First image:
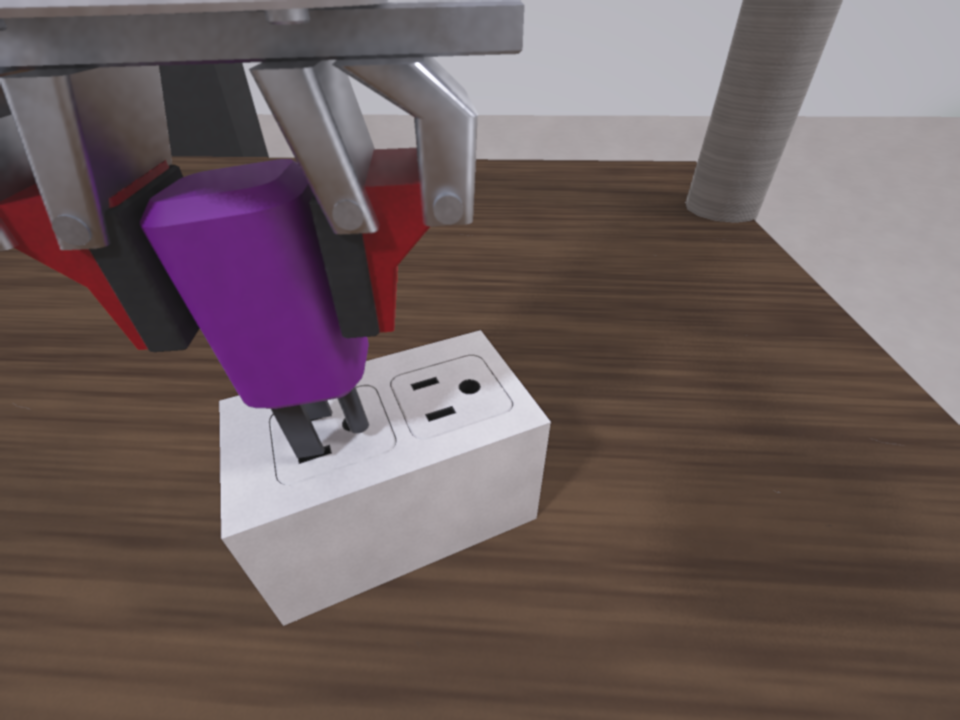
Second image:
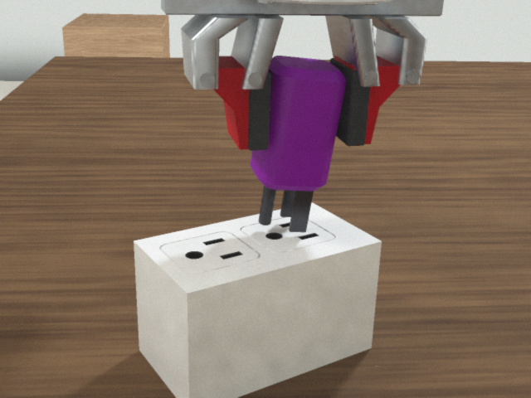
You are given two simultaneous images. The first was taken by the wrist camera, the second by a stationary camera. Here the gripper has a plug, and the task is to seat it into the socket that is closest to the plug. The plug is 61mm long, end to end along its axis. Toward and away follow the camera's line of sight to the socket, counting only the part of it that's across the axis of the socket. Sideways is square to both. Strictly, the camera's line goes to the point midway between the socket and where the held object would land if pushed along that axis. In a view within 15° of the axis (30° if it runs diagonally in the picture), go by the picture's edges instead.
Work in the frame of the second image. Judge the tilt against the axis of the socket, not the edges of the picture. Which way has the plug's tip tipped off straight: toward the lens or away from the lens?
Away from the lens, by 2°.
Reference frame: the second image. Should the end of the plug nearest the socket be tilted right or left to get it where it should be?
right
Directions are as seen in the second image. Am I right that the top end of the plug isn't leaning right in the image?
No
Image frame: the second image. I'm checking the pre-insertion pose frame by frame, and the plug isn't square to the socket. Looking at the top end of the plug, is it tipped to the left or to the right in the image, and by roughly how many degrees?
To the right, about 7°
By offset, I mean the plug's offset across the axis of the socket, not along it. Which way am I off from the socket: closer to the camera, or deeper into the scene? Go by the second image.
Deeper into the scene.
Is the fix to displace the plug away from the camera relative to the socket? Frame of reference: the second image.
No
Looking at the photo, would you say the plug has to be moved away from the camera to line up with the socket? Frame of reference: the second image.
No
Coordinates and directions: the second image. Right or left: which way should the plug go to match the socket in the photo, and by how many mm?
Right, 3.1 mm
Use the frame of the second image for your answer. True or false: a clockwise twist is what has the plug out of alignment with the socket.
True
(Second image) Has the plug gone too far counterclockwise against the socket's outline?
No
